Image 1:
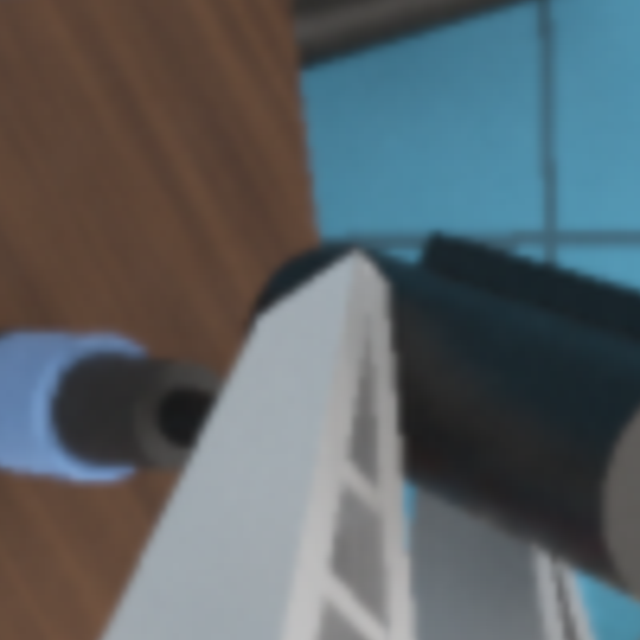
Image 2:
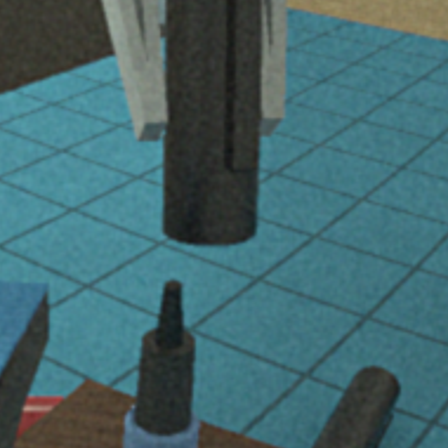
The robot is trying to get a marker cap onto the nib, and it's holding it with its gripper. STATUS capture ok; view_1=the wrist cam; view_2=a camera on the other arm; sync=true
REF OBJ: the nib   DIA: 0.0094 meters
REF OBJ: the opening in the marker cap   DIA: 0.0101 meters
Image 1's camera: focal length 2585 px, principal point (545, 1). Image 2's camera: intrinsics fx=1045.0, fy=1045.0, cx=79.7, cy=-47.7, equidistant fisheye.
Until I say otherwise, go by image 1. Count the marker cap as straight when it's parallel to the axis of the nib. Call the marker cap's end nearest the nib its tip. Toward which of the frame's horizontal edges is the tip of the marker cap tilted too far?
Toward the top edge
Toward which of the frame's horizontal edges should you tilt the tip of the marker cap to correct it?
Toward the bottom edge
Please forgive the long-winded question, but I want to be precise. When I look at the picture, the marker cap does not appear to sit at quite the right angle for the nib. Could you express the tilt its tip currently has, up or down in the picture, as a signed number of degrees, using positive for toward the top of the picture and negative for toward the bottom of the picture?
+8°
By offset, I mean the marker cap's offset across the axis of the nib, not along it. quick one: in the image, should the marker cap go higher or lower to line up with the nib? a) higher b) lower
b
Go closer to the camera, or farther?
Closer.
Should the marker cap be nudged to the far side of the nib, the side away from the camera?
No
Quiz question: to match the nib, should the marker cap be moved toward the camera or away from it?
Toward it
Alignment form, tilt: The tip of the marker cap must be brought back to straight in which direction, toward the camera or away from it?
The tip must be brought back 6° toward the camera.
